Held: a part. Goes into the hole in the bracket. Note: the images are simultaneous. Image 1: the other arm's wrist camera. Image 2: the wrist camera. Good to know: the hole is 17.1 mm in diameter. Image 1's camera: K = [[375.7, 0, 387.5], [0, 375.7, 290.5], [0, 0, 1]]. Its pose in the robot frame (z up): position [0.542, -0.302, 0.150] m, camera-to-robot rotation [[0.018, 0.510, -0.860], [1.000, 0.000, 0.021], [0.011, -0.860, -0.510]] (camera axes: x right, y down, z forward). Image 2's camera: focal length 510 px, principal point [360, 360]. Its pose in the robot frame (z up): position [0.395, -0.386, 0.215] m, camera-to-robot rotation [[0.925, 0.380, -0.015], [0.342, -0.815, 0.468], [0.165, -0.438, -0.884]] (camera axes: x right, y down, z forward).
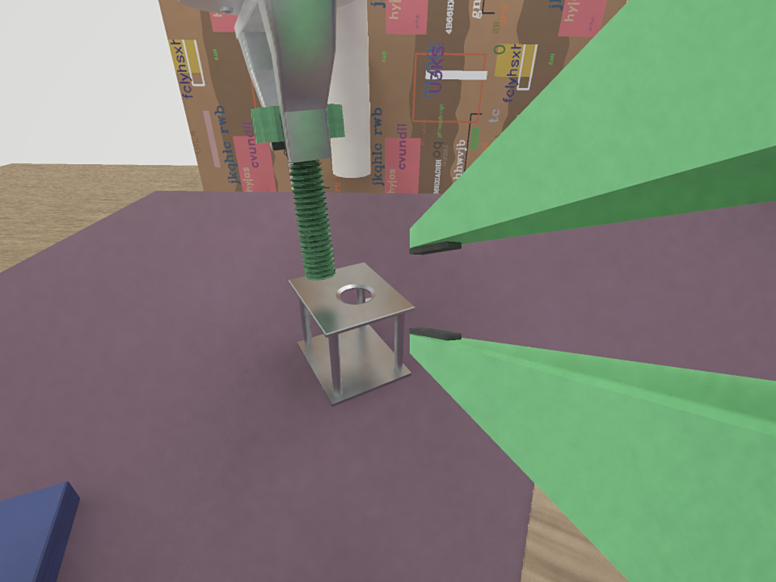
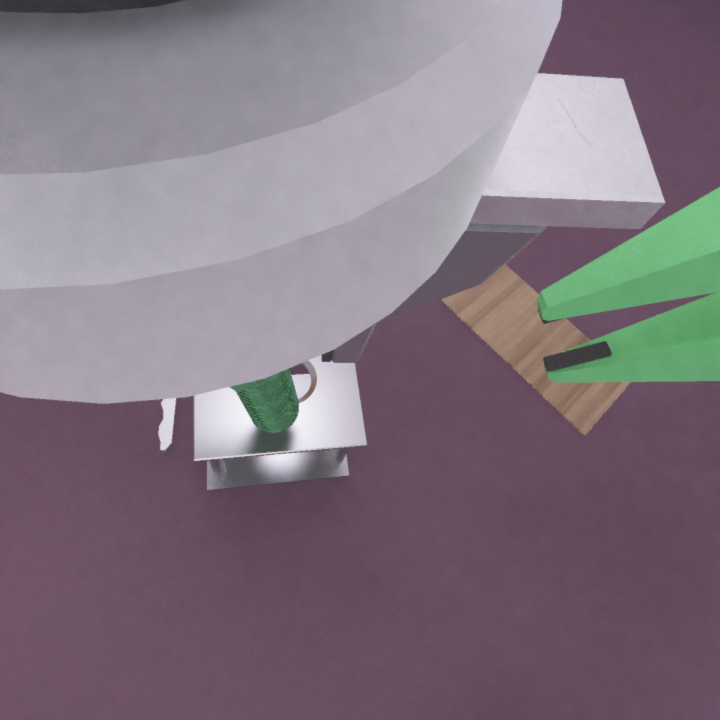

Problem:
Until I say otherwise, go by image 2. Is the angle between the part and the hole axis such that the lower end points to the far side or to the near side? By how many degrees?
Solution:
1° to the far side

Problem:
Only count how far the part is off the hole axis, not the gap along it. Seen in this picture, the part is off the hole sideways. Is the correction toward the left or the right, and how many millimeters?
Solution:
Toward the right, 3 mm

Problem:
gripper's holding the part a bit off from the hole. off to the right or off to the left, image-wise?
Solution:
to the left

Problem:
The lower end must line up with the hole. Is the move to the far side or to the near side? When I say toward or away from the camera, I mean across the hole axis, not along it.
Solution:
Far side

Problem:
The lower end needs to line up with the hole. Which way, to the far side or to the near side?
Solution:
Far side

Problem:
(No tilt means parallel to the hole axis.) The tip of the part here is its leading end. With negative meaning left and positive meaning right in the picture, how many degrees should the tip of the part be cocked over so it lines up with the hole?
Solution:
-9°
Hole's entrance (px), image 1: [355, 293]
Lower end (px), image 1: [320, 275]
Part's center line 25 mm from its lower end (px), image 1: [313, 226]
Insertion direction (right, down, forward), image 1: [-0.01, 0.86, 0.51]
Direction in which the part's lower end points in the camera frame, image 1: [0.06, 0.92, 0.39]
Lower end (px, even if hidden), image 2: [275, 410]
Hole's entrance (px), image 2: [287, 378]
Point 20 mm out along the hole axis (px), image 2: [289, 352]
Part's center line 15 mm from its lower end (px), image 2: [268, 392]
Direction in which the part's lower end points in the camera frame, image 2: [-0.01, 0.43, 0.90]
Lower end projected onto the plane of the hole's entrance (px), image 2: [274, 423]
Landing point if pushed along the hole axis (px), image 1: [322, 296]
